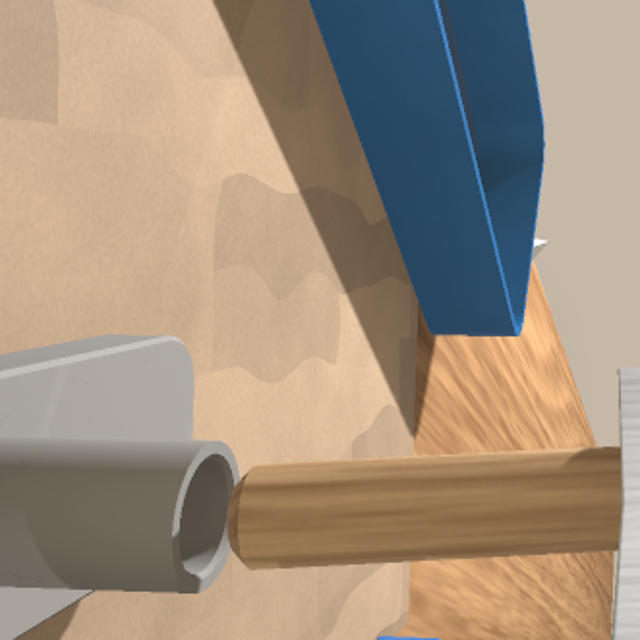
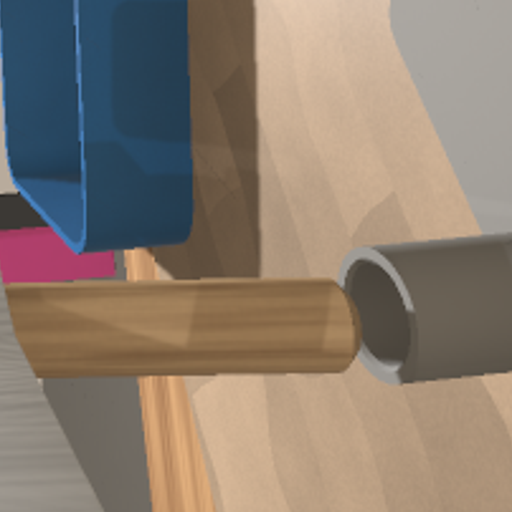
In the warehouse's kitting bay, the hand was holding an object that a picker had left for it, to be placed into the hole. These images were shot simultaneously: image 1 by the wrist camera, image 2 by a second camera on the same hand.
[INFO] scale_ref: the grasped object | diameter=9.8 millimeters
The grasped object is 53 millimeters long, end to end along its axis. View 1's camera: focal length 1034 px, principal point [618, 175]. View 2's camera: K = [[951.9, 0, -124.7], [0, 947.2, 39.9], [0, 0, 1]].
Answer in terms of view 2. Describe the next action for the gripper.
Swing the object's tail end 5° down in the image and 4° towards the camera, pivoting on its tip. Move the object 0.7 mm up in the image. Then guide it straight in.
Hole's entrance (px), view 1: [208, 515]
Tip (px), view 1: [239, 517]
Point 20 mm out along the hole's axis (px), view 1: [408, 521]
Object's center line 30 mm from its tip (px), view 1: [547, 501]
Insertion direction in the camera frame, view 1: [-1.00, -0.01, 0.07]
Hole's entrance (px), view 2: [375, 314]
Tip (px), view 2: [346, 323]
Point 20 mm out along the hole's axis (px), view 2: [193, 332]
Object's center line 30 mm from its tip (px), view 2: [62, 329]
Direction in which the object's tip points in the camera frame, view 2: [1.00, -0.02, -0.02]
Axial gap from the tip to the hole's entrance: 3.4 mm
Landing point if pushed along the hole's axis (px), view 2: [376, 320]
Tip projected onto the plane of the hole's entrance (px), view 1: [205, 516]

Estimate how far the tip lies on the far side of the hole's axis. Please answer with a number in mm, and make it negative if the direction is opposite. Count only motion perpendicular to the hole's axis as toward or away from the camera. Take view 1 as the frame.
-0.7

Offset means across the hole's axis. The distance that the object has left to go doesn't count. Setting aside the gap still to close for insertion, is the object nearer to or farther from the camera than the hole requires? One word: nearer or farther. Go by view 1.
nearer
